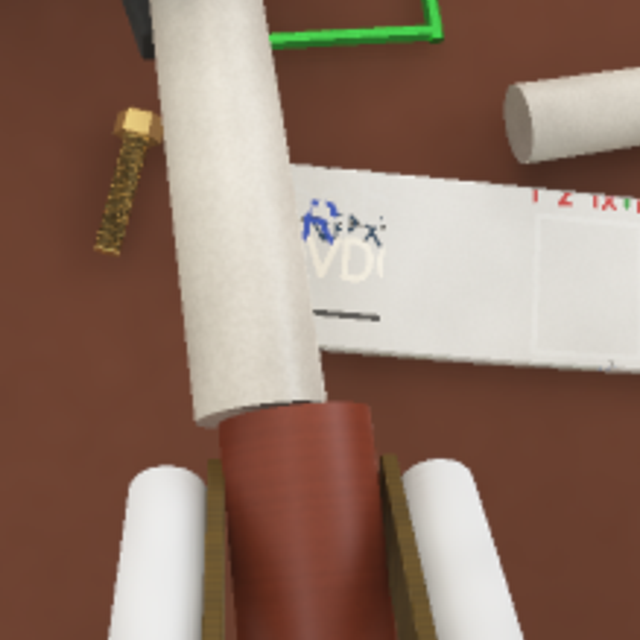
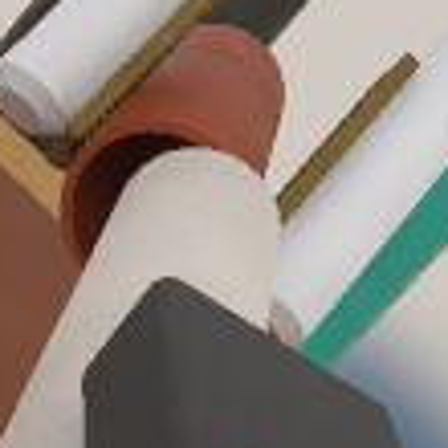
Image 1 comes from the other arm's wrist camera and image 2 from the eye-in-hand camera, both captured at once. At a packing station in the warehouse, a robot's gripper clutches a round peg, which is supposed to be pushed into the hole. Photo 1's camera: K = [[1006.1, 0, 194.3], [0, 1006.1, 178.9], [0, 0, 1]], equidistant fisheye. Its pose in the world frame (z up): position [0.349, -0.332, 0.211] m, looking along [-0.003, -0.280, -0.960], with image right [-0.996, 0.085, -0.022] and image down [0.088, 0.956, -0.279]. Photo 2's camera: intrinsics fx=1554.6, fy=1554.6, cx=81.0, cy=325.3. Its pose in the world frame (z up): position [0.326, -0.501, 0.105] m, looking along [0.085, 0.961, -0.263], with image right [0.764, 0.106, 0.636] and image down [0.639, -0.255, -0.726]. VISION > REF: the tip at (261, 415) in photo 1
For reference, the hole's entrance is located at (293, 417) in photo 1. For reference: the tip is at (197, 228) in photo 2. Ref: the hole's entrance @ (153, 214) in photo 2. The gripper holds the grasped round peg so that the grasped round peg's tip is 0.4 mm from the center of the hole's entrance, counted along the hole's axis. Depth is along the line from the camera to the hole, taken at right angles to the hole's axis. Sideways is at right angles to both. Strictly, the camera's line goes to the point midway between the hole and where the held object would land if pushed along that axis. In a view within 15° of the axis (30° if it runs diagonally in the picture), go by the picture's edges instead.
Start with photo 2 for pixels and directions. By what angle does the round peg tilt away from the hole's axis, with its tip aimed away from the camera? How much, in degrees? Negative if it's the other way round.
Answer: -1
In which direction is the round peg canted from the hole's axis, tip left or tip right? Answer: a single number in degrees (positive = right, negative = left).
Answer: -1
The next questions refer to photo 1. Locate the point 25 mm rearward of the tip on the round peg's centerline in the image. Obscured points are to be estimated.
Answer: (238, 239)
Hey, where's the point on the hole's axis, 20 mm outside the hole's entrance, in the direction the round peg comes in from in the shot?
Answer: (278, 277)
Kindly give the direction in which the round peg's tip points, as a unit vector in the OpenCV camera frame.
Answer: [0.11, 0.91, -0.40]
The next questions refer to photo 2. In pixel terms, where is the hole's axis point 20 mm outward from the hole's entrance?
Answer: (124, 271)
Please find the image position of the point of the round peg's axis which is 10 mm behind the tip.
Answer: (187, 258)
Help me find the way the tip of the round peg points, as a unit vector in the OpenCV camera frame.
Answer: [0.16, -0.36, 0.92]
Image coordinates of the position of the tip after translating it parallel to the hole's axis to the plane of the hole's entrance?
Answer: (197, 227)
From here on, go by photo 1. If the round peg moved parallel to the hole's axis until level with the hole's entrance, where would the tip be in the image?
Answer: (261, 418)
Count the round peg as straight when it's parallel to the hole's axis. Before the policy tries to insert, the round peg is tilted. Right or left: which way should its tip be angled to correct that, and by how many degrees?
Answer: Left, 2 degrees
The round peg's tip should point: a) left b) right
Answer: a
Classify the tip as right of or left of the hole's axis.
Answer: Left
